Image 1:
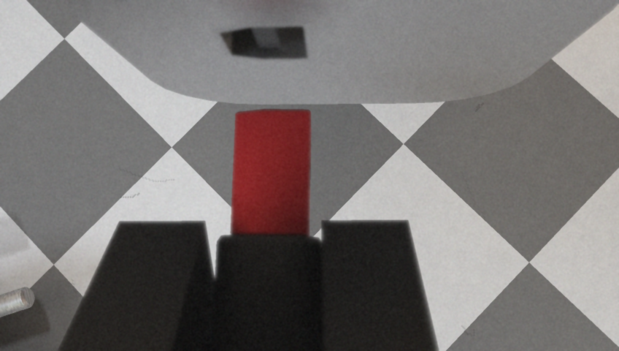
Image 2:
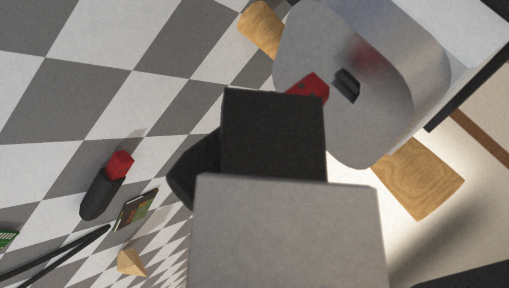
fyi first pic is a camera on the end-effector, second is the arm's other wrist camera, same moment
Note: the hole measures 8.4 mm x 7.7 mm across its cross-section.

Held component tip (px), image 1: (275, 119)
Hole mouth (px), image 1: (265, 43)
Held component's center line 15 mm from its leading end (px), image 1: (270, 268)
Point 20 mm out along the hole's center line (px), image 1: (262, 254)
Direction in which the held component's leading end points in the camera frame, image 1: [0.02, -0.99, 0.16]
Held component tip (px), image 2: (317, 87)
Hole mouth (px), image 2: (346, 84)
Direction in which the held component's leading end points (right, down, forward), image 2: [0.71, -0.56, 0.43]
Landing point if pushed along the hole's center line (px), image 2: (334, 75)
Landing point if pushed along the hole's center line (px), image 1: (276, 57)

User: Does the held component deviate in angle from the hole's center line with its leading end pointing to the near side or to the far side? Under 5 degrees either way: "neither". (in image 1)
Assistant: neither

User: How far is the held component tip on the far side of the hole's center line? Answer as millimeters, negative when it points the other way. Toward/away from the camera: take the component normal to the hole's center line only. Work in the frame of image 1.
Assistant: +3.9

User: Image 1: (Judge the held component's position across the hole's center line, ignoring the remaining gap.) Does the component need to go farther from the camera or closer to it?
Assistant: Closer to the camera, by 3.9 mm.

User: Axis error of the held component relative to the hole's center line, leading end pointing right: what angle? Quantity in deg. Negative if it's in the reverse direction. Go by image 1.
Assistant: +1
